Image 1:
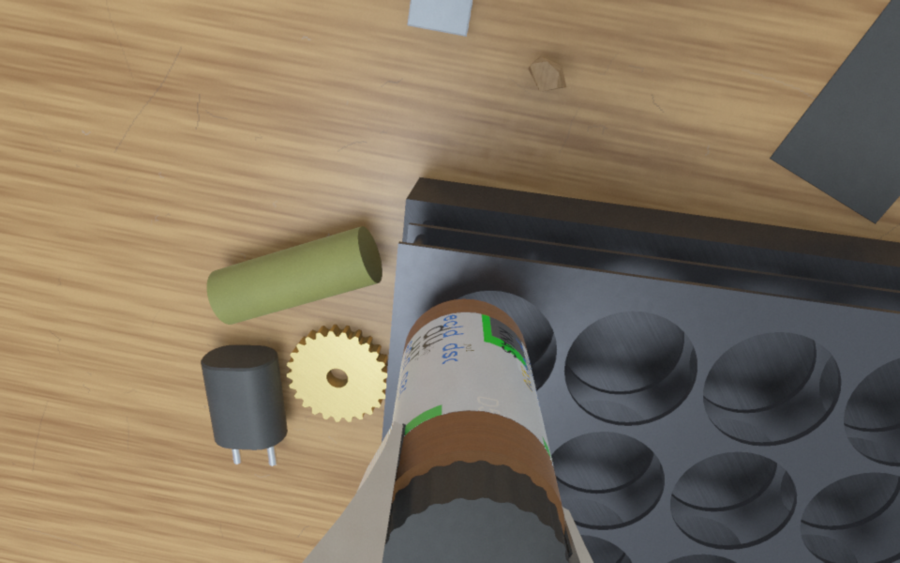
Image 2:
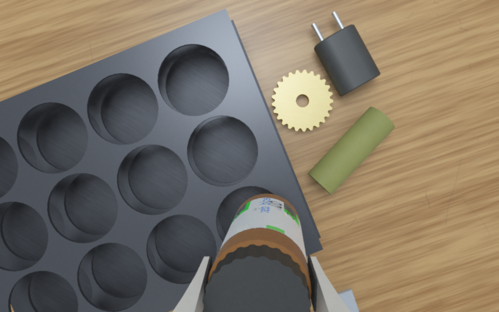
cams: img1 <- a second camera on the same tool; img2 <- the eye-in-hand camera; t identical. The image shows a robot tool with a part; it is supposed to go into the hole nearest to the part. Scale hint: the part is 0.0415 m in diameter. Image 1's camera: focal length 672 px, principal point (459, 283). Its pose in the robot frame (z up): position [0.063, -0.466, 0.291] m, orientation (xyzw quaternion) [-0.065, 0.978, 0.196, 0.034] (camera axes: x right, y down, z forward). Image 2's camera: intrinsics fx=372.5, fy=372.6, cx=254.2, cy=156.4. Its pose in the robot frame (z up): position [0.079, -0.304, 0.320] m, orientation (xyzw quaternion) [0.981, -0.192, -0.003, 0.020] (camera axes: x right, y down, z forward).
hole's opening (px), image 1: (491, 350)
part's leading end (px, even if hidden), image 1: (464, 353)
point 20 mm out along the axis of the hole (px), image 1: (488, 378)
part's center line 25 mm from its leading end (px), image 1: (466, 389)
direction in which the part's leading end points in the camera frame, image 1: [-0.01, -0.35, 0.94]
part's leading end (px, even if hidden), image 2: (267, 225)
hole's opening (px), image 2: (251, 221)
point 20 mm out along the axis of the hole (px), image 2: (251, 228)
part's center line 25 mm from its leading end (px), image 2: (265, 238)
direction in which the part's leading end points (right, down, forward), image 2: [0.07, -0.11, 0.99]
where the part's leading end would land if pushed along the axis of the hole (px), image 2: (266, 221)
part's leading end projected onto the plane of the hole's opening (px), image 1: (467, 337)

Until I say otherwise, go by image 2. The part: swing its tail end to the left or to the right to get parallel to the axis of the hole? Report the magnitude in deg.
4.2° right

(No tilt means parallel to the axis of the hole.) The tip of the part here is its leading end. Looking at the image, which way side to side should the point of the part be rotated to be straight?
Left

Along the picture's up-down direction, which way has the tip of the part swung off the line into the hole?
Upward

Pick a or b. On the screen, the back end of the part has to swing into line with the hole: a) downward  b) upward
b

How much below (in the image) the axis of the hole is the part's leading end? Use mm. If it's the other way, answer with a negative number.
0.1

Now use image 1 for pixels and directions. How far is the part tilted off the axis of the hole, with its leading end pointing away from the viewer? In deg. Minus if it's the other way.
2.4
